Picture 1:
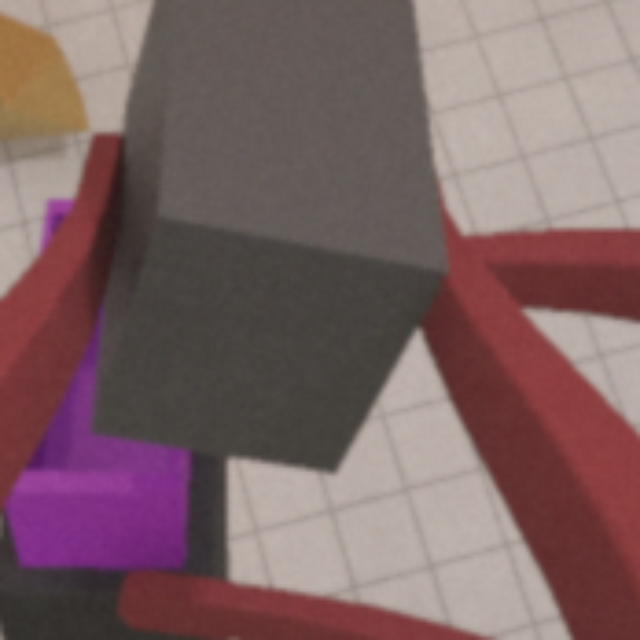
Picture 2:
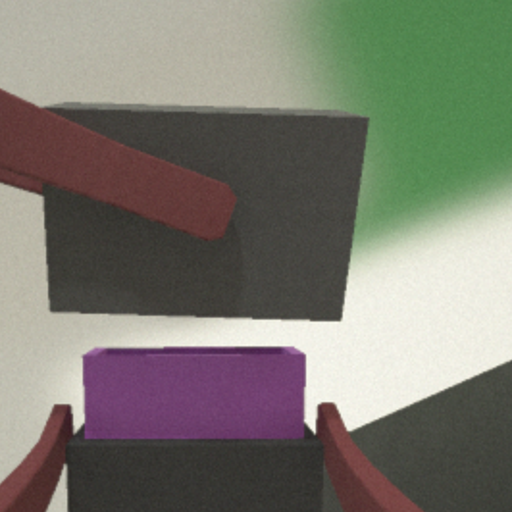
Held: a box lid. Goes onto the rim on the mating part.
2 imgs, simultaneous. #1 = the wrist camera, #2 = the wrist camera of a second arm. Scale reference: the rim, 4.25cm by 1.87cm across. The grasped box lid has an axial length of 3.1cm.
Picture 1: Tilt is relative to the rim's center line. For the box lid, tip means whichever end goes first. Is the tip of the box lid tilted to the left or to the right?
The tip is tilted to the left.
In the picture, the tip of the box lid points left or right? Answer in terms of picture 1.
left
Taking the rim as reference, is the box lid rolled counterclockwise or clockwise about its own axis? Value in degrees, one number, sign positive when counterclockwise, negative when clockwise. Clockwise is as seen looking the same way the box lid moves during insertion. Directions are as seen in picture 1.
0
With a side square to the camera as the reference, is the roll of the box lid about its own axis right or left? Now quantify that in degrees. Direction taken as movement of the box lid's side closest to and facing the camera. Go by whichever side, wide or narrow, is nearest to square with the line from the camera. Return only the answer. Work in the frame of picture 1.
right, 14°
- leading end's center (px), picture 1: [219, 272]
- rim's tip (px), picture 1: [107, 332]
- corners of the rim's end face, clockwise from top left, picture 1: [47, 198], [195, 199], [179, 494], [2, 491]
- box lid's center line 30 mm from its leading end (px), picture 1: [297, 65]
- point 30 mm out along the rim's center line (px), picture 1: [84, 148]
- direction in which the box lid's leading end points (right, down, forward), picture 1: [-0.24, 0.67, 0.70]
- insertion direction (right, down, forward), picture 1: [0.02, 0.67, 0.74]
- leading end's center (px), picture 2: [195, 297]
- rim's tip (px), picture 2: [193, 350]
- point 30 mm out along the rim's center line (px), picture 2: [193, 195]
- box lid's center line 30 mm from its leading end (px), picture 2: [202, 115]
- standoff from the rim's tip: 0.011 m
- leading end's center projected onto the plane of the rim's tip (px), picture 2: [195, 356]
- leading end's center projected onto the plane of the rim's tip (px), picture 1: [220, 332]
